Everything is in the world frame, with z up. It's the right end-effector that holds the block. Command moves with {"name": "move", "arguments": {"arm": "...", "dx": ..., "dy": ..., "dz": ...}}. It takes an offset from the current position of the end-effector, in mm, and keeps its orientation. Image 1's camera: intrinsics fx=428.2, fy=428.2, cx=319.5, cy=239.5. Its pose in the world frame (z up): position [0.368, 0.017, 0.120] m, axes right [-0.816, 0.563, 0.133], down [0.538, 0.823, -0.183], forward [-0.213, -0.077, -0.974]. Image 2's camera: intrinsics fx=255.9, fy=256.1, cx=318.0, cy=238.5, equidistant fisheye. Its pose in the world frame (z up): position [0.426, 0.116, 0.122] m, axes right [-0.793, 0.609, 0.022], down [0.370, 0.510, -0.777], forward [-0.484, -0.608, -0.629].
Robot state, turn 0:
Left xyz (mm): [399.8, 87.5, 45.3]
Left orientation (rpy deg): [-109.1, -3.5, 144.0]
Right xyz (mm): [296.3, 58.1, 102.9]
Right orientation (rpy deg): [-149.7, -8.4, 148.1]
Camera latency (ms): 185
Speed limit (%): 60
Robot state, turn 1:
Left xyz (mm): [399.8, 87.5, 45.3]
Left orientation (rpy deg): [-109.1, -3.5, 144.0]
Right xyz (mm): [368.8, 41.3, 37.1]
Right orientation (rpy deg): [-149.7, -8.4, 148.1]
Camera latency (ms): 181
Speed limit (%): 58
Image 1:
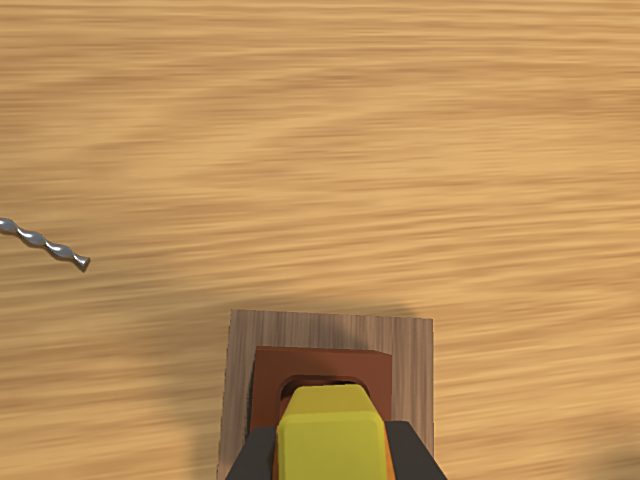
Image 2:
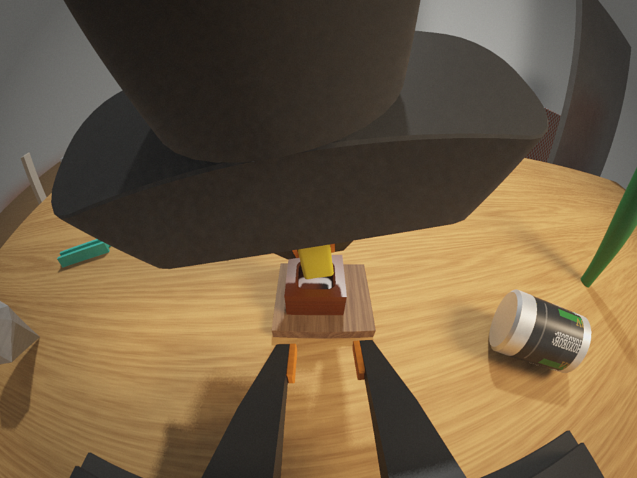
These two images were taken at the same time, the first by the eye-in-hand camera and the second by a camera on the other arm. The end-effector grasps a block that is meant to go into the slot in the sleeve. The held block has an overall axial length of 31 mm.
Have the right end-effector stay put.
{"name": "move", "arguments": {"arm": "right", "dx": 0.0, "dy": 0.0, "dz": 0.0}}
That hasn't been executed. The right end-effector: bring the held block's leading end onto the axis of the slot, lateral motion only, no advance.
{"name": "move", "arguments": {"arm": "right", "dx": 1.8, "dy": 0.3, "dz": 0.0}}
